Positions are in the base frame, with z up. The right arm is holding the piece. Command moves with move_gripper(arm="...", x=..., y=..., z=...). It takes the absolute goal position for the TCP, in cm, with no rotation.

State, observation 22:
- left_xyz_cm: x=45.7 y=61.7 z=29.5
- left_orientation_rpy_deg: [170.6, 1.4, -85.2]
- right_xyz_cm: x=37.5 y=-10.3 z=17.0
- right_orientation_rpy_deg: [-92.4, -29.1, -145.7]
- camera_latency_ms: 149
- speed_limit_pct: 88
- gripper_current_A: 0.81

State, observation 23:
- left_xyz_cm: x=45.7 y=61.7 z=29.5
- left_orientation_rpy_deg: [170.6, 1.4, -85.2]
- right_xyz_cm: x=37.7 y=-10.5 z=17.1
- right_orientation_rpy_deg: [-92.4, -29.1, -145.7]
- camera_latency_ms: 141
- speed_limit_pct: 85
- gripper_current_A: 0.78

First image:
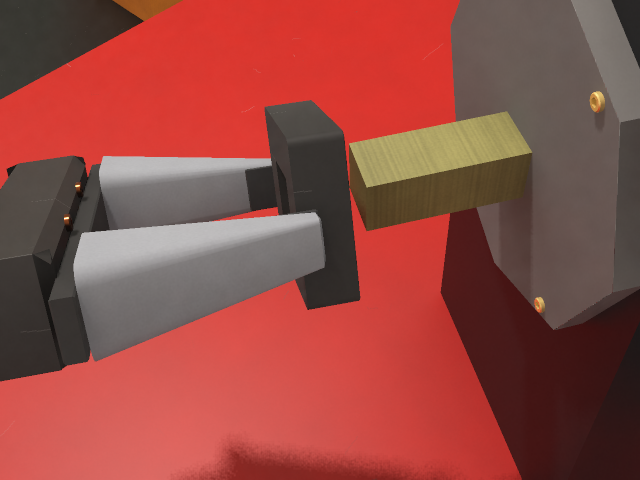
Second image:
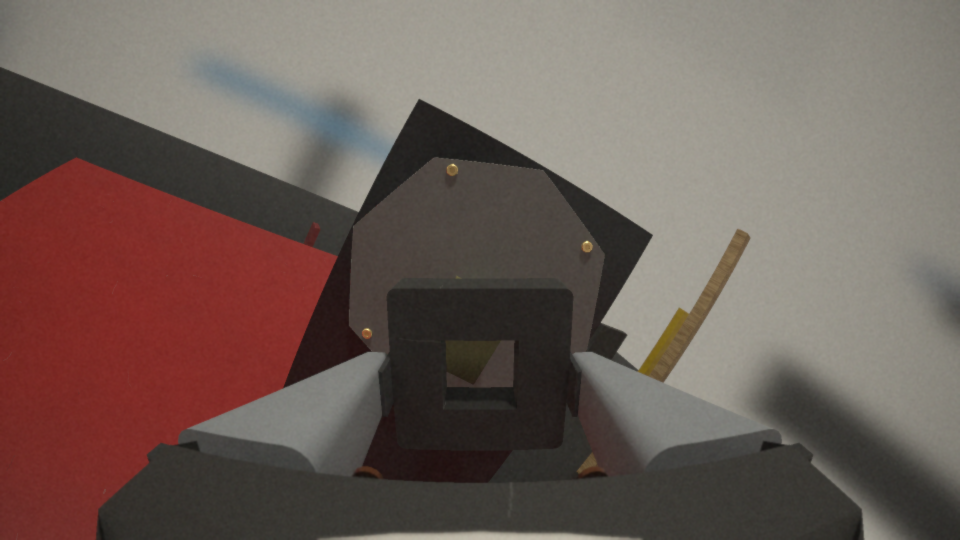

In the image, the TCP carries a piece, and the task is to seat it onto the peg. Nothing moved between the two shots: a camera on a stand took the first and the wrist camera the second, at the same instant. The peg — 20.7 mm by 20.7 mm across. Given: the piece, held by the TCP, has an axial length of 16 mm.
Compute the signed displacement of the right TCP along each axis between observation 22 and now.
x=0.2 y=-0.2 z=0.1

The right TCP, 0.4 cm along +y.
move_gripper(arm="right", x=37.7, y=-10.1, z=17.1)
